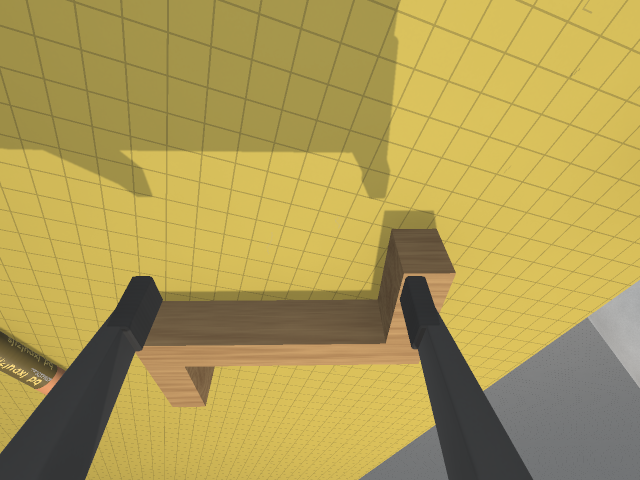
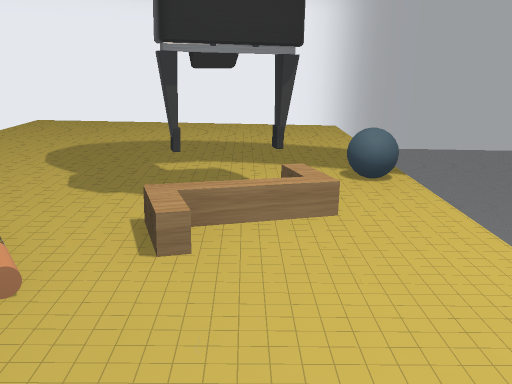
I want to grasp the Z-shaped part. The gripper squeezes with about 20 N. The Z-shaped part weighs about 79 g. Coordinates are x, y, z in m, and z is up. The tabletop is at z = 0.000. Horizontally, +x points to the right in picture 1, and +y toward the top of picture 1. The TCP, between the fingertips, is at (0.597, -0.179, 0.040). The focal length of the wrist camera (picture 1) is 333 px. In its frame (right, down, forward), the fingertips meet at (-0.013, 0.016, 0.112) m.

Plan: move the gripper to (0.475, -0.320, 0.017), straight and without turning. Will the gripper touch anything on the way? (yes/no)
yes

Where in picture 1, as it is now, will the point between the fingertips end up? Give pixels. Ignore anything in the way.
(116, 401)
